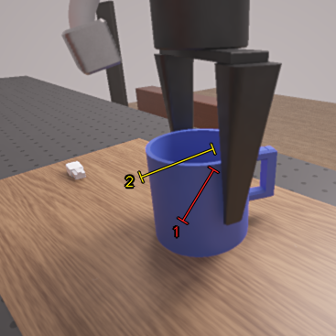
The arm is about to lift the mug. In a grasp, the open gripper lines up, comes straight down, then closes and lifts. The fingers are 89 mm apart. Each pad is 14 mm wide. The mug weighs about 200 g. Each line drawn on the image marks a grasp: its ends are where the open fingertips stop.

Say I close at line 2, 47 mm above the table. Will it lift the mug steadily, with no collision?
No.
